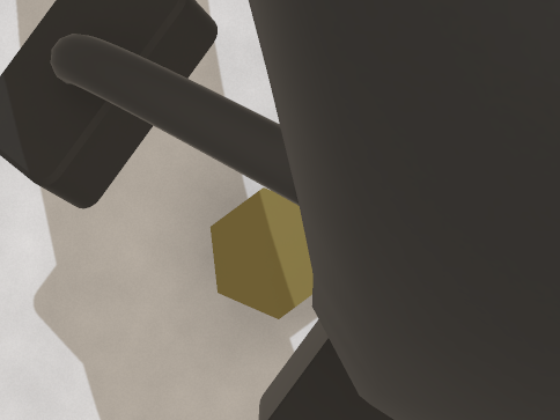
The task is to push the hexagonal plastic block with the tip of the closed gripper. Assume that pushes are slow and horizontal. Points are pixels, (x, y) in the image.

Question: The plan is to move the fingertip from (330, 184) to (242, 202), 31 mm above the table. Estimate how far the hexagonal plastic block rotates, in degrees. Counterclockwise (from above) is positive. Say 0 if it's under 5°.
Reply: 23
